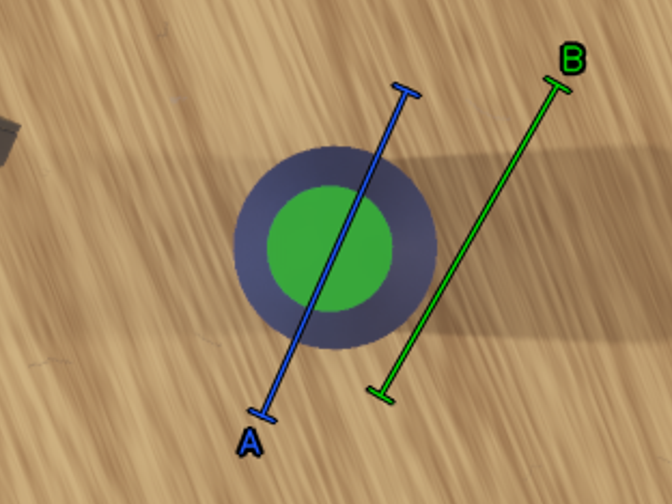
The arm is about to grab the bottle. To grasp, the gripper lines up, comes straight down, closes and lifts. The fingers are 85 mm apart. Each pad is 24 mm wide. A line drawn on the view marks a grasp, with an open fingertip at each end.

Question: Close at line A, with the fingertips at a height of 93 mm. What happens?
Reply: It's held firmly, and lifts cleanly.
